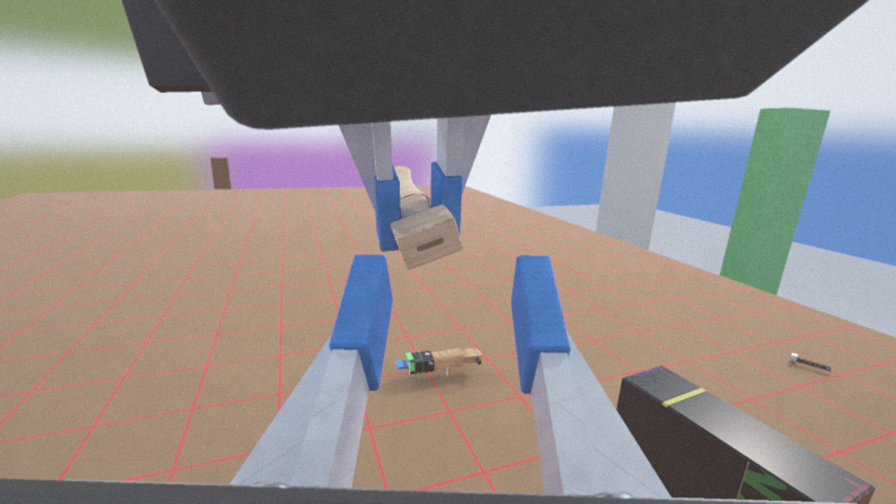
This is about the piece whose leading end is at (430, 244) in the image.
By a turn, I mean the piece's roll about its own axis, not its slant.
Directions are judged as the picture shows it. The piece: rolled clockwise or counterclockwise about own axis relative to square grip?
counterclockwise
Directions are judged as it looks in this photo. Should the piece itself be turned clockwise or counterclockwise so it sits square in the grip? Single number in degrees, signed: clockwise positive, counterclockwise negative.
16
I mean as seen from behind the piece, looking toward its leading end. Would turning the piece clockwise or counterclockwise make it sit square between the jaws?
counterclockwise
